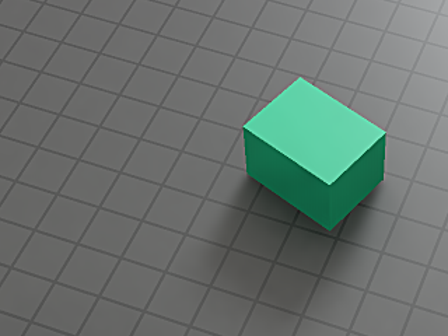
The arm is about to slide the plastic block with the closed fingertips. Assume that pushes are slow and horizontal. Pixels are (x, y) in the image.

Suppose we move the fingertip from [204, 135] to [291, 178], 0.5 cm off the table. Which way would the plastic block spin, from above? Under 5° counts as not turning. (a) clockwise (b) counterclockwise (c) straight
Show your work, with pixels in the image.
In the image, it goes mostly right.
The center of mass is at [314, 153]. Projected to the push's height, it's at [315, 170].
The push's line passes below the center of mass.
Pushing right, below the center of mass, turns it counterclockwise.
Answer: b
